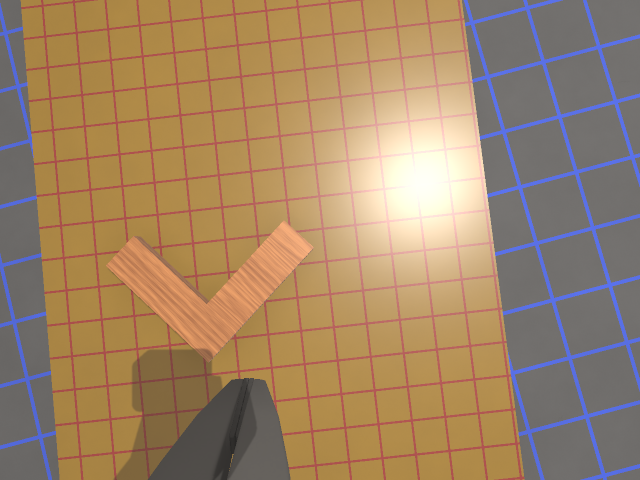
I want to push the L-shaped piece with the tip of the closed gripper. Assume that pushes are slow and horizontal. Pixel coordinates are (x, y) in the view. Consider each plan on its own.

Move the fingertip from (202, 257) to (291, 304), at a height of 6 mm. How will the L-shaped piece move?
It slides, and turns clockwise by about 25° (seen from above).

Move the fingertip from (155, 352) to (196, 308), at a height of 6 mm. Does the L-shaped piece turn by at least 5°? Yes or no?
No

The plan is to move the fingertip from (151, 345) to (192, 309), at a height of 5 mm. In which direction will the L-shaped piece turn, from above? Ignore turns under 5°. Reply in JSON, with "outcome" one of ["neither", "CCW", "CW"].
{"outcome": "neither"}

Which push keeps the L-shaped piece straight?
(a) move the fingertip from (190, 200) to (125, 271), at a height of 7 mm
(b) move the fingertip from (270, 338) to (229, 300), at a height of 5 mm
(b)

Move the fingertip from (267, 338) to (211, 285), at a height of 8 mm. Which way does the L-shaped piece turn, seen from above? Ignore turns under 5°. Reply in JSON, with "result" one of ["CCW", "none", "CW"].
{"result": "none"}

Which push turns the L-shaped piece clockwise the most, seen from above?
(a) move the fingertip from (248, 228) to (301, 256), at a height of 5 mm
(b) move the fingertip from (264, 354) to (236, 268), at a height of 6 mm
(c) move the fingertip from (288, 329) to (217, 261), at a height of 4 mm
(a)
